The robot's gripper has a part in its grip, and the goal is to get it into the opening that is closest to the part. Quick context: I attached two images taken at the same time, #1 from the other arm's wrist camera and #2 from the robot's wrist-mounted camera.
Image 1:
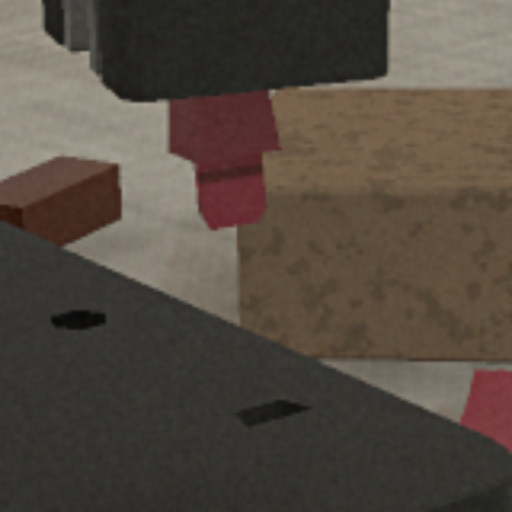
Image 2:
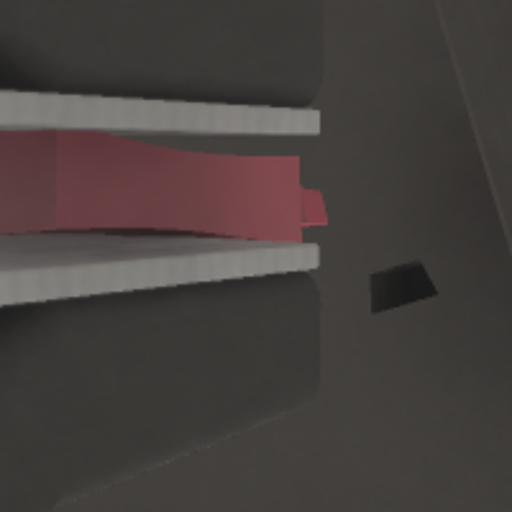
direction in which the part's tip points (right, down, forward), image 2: [0.60, 0.09, 0.79]
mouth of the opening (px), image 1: (268, 412)
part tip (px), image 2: (304, 210)
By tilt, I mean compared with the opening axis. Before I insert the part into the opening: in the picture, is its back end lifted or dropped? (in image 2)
Lifted
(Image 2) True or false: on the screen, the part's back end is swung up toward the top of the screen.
True
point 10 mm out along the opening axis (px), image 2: (343, 294)
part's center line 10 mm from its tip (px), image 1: (220, 110)
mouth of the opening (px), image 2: (399, 285)
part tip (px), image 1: (230, 224)
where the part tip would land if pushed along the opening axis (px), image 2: (391, 206)
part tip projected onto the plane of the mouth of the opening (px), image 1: (234, 385)
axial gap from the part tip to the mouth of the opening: 15.0 mm
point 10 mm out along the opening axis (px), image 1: (266, 302)
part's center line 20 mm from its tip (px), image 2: (146, 193)
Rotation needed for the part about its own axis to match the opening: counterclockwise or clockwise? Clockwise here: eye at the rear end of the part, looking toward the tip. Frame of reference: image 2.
counterclockwise
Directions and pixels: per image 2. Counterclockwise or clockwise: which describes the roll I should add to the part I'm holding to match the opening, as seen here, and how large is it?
Counterclockwise, 13°.
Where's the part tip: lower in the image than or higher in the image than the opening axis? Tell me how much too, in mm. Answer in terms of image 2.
7.0 mm higher
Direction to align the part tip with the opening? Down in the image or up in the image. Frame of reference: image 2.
down
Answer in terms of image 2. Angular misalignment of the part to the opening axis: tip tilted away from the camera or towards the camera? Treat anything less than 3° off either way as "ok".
ok
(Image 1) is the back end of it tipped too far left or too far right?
left
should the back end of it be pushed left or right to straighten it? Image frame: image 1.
right
